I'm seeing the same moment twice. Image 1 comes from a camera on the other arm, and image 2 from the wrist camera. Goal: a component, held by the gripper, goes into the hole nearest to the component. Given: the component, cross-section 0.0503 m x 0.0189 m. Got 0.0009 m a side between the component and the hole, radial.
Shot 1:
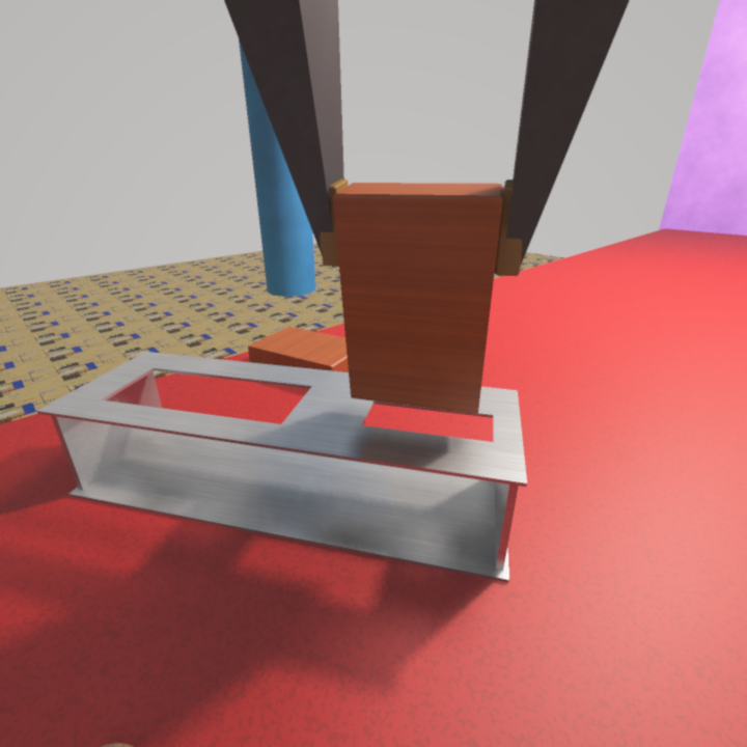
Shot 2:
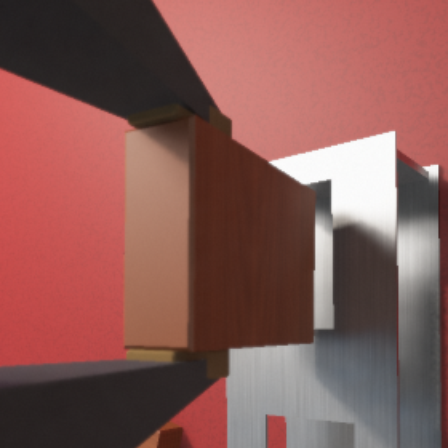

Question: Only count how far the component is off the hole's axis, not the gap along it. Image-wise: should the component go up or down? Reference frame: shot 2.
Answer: Up
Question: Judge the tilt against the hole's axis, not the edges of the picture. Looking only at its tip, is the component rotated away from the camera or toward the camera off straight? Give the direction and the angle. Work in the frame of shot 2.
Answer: Away from the camera, 8°
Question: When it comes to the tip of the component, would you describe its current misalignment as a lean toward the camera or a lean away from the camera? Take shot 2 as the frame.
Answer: Away
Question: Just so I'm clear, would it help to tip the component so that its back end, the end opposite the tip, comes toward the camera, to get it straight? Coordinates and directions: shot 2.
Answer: No
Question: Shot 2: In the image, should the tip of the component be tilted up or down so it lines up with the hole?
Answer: up
